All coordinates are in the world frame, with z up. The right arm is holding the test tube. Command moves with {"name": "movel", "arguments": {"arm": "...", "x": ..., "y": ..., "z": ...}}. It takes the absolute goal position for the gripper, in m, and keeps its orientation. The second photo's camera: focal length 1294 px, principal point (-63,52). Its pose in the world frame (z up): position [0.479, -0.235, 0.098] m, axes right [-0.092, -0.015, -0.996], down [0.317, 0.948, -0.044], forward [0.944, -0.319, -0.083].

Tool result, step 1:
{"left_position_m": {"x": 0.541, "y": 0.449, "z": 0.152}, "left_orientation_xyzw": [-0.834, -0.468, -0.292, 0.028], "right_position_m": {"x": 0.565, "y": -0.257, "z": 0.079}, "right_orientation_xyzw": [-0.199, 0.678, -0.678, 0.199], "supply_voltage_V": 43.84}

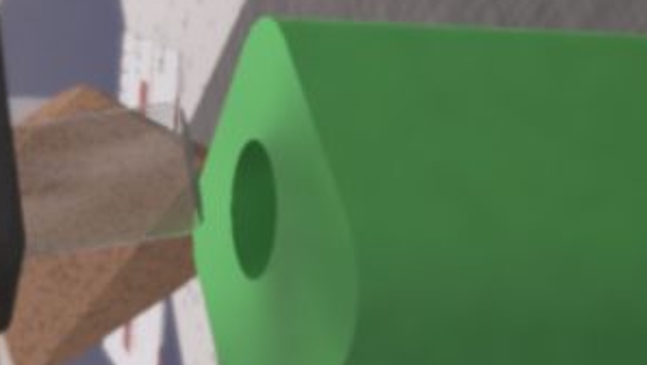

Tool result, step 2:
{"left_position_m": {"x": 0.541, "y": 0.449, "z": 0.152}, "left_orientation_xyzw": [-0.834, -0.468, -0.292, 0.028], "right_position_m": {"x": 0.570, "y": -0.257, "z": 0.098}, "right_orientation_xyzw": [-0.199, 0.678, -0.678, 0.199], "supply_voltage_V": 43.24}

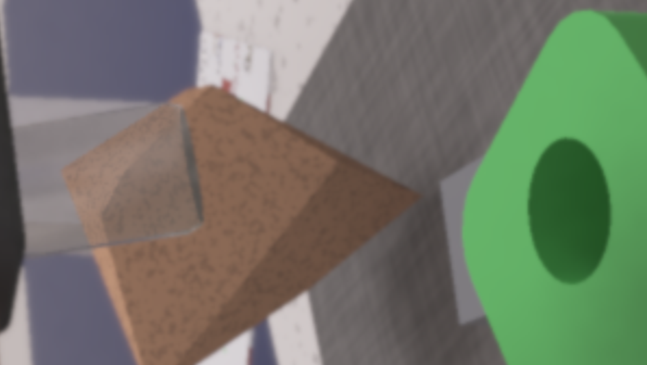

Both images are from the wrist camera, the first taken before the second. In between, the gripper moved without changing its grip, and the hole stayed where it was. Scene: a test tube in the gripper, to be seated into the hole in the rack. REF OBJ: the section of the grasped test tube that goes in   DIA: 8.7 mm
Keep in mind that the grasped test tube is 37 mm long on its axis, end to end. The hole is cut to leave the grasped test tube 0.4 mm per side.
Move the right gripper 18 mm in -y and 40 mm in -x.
{"name": "movel", "arguments": {"arm": "right", "x": 0.530, "y": -0.275, "z": 0.098}}
